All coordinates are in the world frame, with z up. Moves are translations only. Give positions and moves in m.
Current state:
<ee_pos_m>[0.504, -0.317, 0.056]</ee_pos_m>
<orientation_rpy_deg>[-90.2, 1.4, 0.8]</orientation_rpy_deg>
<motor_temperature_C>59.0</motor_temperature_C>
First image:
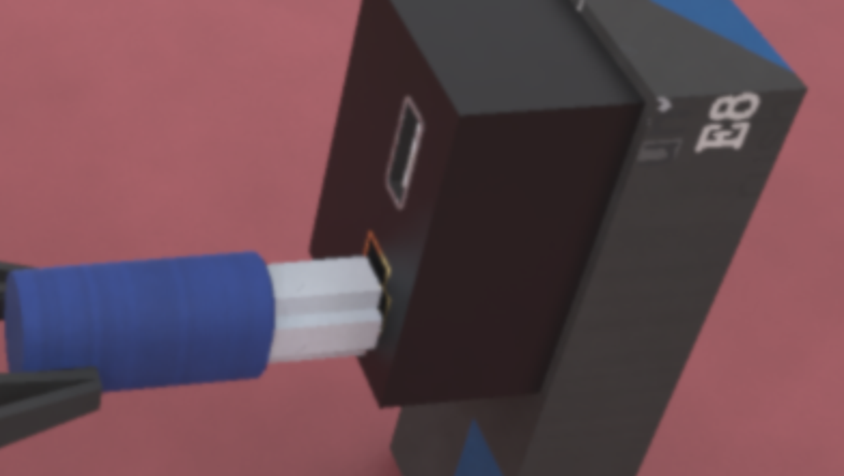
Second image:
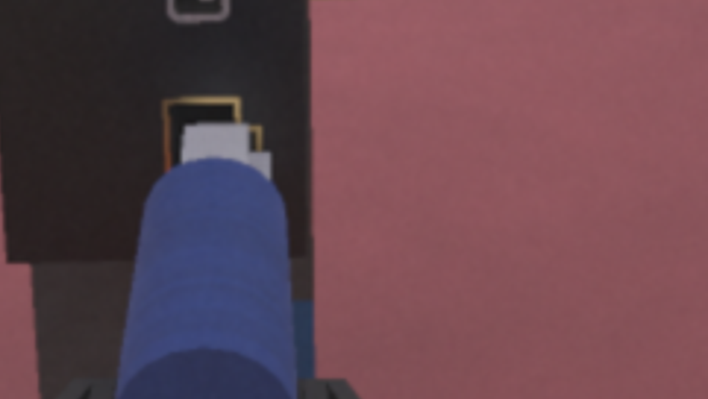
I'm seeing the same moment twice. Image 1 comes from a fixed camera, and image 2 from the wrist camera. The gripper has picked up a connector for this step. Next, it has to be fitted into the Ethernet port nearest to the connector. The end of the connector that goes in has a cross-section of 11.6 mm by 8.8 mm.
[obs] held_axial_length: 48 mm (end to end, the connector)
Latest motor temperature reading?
59.0 C
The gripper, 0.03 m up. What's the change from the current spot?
[0.000, 0.000, 0.030]
